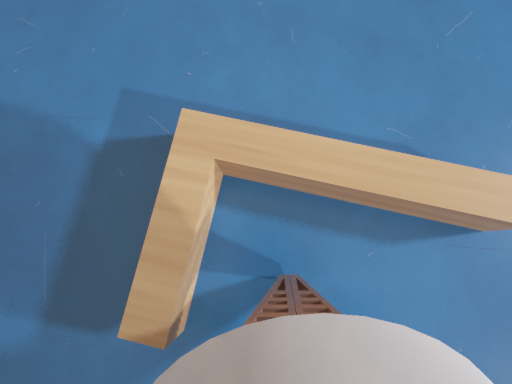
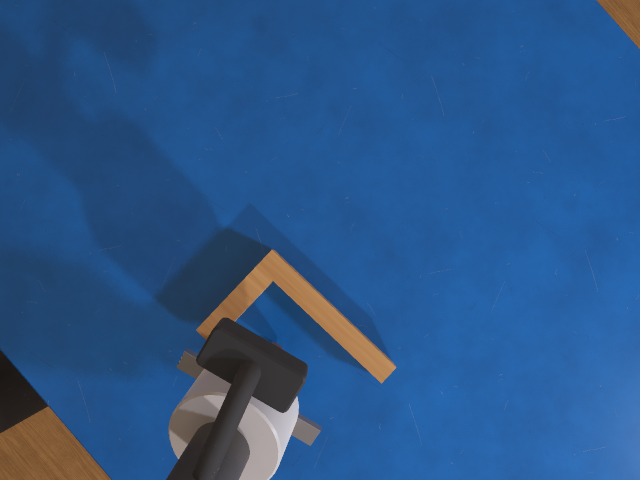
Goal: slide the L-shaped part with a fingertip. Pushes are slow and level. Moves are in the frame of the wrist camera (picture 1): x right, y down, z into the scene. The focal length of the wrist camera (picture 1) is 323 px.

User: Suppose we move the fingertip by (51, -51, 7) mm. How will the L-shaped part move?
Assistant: It slides, and turns counterclockwise by about 15° (seen from above).

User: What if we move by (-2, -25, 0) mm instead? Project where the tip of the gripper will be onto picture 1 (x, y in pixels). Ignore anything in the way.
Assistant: (283, 225)

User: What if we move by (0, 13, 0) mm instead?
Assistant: (289, 309)
